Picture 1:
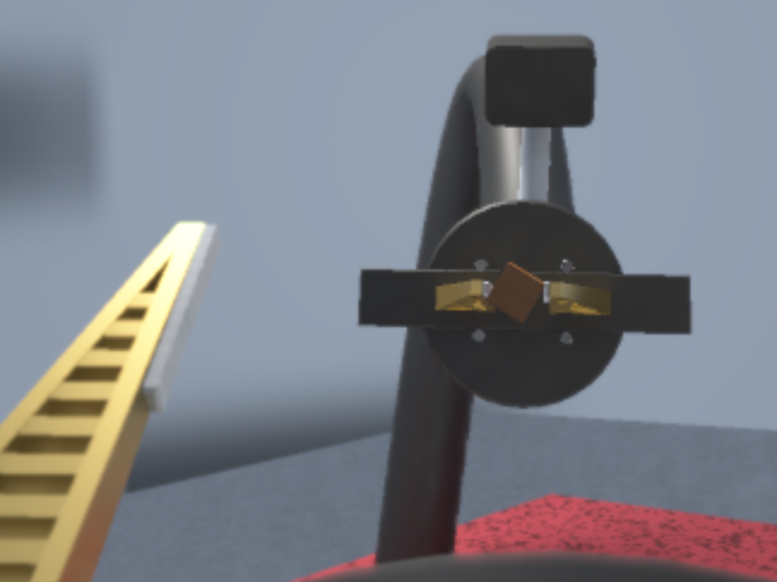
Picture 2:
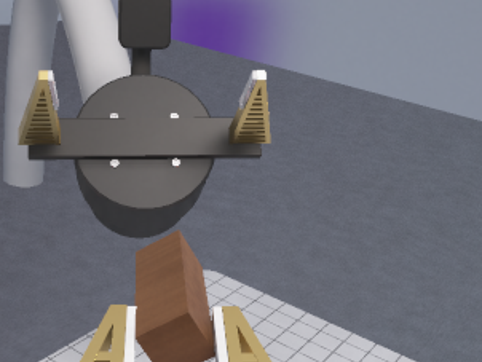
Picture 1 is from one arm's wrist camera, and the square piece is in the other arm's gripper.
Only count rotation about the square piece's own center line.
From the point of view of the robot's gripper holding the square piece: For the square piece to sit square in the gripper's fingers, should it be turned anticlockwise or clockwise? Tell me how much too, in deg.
30° clockwise

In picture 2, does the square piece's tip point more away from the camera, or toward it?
away

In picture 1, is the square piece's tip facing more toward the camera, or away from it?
toward

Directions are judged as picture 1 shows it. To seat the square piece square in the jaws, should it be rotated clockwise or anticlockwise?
anticlockwise

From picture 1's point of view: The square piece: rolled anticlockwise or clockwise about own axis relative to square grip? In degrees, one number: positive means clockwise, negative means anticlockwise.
30
